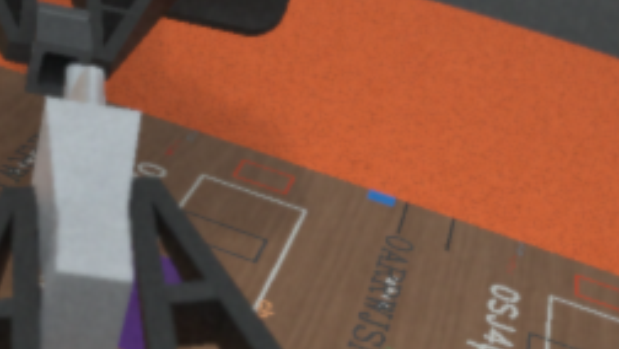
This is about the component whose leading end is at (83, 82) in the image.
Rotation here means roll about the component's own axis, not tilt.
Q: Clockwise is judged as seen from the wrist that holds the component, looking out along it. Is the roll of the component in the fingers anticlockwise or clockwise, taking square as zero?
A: clockwise
